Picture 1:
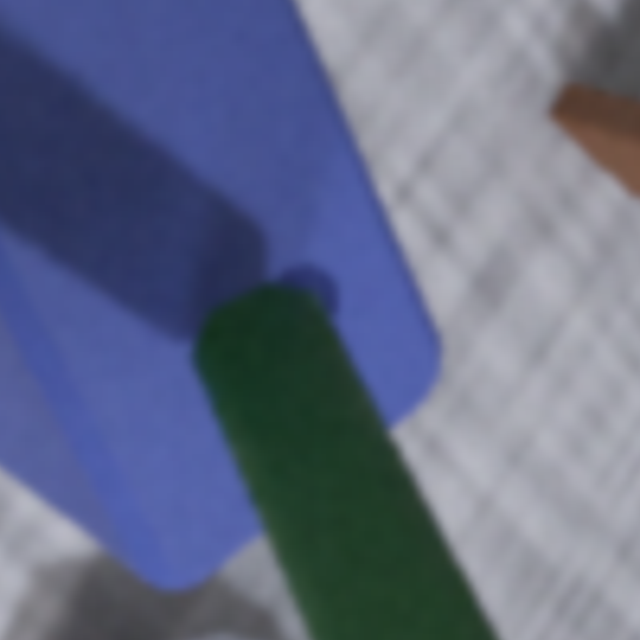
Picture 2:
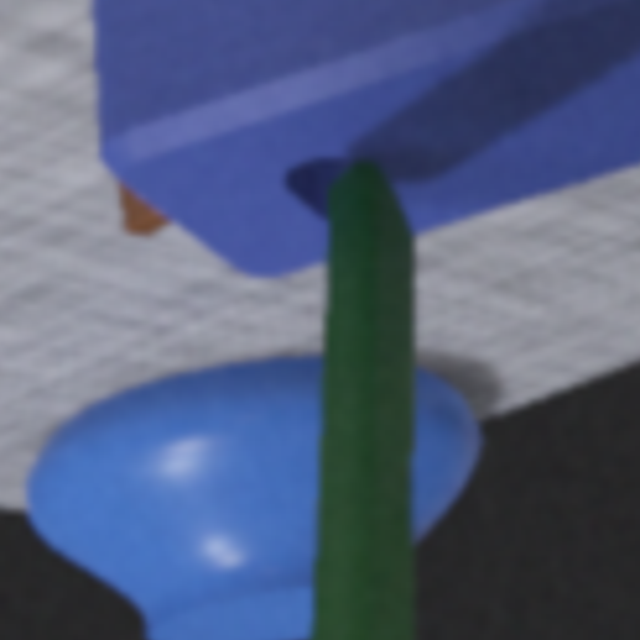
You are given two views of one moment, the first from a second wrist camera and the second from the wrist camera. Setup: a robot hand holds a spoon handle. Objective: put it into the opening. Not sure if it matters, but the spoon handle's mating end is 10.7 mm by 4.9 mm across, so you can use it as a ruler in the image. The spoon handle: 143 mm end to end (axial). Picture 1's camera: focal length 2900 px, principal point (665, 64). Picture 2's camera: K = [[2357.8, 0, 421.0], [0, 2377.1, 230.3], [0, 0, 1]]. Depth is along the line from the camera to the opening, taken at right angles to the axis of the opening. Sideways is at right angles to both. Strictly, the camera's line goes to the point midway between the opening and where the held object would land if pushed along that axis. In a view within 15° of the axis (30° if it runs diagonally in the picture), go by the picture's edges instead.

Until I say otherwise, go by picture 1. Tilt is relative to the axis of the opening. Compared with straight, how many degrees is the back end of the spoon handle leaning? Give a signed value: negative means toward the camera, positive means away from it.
-12°
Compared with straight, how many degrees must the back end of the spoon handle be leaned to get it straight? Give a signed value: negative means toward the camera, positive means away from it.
+12°
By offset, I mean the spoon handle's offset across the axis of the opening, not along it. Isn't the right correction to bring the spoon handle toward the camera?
No
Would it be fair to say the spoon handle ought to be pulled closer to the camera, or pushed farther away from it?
pushed
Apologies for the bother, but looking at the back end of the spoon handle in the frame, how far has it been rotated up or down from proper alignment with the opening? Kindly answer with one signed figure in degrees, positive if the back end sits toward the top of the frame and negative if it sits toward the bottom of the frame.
-17°
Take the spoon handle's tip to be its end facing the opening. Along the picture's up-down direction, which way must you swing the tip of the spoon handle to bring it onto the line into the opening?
Downward
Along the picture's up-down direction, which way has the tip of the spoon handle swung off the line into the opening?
Upward
